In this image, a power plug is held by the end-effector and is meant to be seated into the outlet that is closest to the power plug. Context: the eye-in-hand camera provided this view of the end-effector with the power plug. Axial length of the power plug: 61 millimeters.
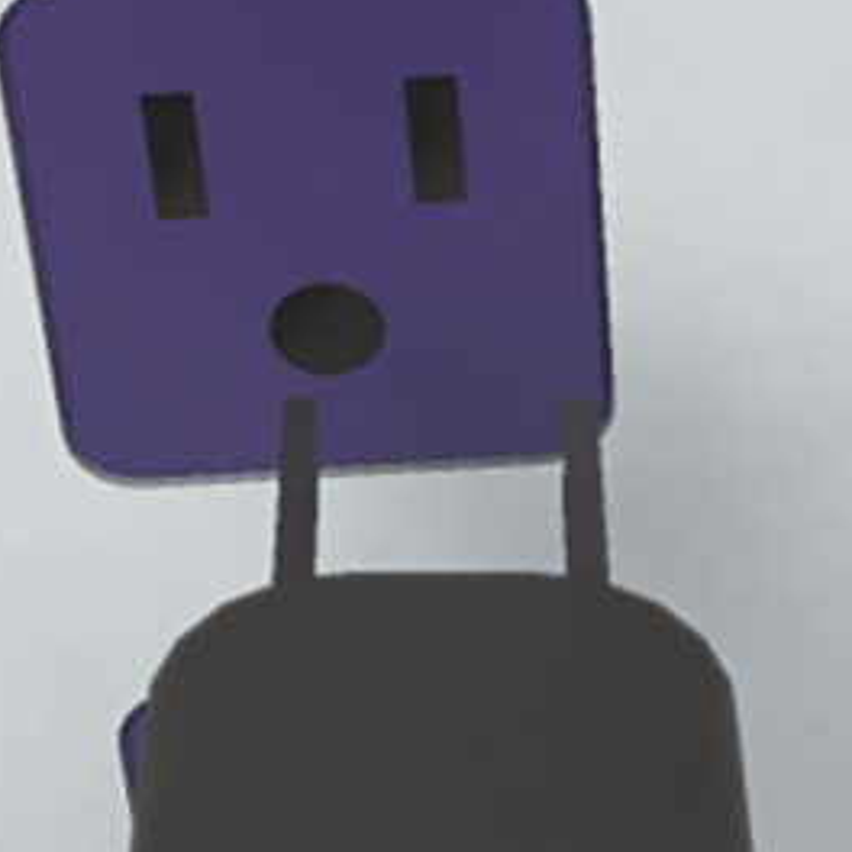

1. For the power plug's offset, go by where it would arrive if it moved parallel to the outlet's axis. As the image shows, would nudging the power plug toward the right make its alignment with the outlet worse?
Yes

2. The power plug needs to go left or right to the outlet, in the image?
Left

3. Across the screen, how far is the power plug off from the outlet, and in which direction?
6.4 mm to the right

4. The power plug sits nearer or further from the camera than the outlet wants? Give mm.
Further, 7.0 mm.

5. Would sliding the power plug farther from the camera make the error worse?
Yes

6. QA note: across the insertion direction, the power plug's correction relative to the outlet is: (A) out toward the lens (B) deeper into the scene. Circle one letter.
A

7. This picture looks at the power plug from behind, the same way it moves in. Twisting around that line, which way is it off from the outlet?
Clockwise.
